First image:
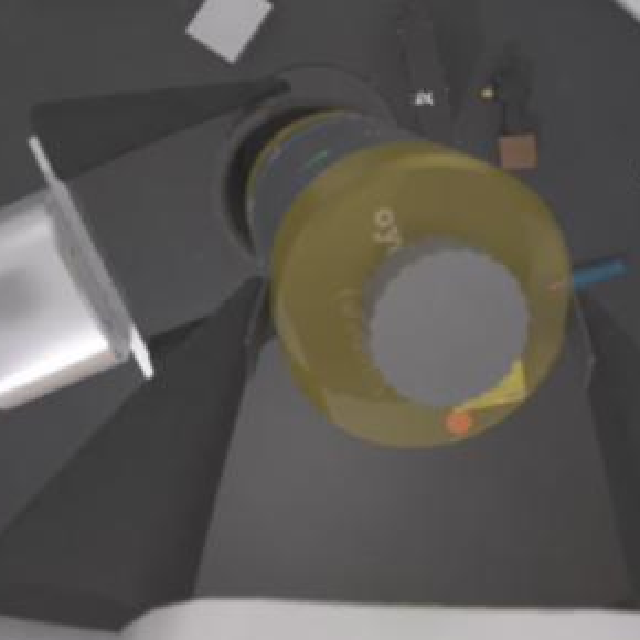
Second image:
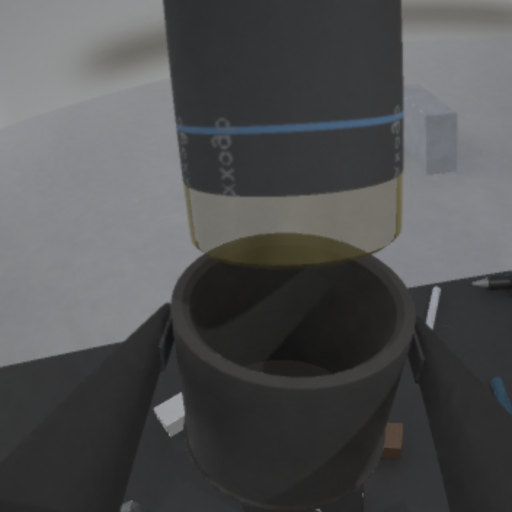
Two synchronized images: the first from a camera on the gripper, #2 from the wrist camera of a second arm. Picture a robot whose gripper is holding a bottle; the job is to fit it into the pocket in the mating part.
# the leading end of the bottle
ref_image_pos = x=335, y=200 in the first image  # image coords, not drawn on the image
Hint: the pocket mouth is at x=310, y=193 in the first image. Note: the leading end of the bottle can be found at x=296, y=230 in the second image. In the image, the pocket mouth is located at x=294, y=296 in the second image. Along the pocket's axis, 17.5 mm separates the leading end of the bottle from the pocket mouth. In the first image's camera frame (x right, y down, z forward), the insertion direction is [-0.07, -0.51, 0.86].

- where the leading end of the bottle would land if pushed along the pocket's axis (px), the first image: x=335, y=184
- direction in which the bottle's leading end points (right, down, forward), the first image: [-0.23, -0.35, 0.91]
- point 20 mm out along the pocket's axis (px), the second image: x=298, y=241
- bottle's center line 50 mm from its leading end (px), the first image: x=361, y=229
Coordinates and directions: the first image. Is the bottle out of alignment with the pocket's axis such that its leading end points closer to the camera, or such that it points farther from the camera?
farther
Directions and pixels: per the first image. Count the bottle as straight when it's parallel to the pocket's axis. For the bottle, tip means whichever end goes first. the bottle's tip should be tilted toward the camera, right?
yes
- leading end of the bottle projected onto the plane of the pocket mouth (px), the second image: x=293, y=276
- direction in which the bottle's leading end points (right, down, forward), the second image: [0.06, 0.85, 0.52]
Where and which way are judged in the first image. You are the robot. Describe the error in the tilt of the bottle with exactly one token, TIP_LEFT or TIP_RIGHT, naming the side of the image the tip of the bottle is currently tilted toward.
TIP_LEFT
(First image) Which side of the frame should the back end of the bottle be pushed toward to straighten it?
Left
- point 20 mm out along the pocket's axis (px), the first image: x=308, y=212
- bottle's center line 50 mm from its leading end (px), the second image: x=286, y=65
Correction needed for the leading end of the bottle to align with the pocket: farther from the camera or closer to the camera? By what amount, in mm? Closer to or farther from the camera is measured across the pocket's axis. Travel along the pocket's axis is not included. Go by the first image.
farther, 4.2 mm
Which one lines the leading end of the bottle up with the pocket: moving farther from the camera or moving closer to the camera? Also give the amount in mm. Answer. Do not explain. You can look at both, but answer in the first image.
farther, 4.2 mm
